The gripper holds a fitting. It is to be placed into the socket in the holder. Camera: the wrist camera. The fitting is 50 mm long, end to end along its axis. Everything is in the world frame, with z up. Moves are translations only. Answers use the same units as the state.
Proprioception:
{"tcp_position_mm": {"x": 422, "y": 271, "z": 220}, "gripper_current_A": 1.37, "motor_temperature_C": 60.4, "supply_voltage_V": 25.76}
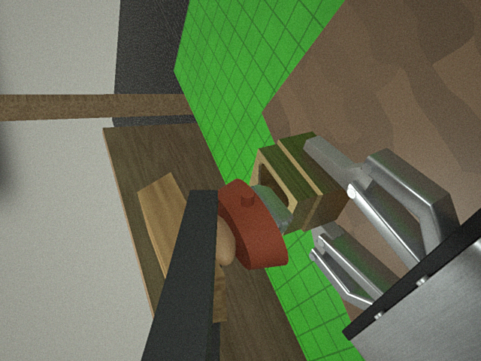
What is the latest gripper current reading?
1.37 A
